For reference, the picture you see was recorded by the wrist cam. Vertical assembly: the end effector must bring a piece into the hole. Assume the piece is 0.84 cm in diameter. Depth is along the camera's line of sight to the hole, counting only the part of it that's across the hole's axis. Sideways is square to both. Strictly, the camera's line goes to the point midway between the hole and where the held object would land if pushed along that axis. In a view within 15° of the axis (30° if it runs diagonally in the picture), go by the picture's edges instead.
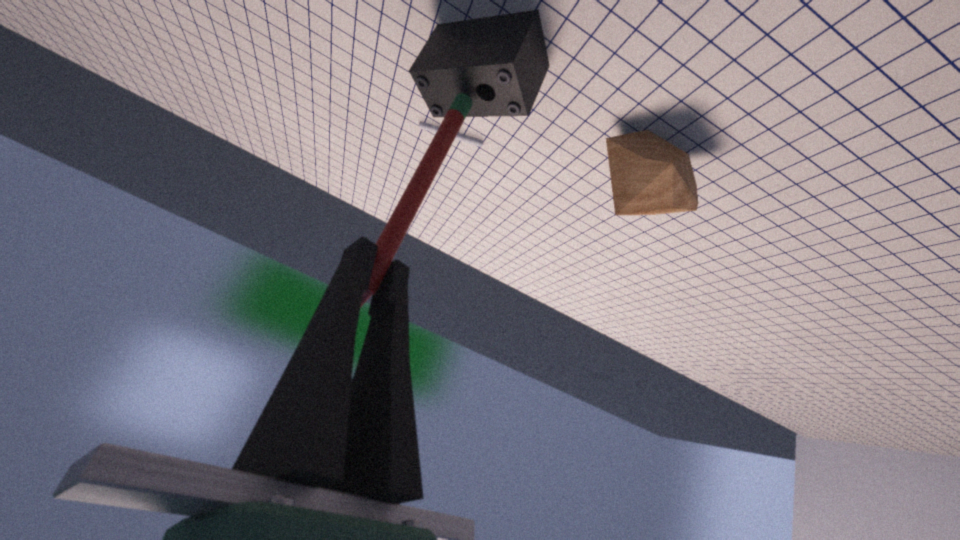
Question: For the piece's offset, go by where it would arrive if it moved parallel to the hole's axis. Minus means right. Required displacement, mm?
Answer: -6.9 mm
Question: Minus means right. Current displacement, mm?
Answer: 6.9 mm
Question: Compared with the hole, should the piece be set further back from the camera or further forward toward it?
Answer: Further forward
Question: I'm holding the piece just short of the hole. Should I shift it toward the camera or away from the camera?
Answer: I should shift it toward the camera.
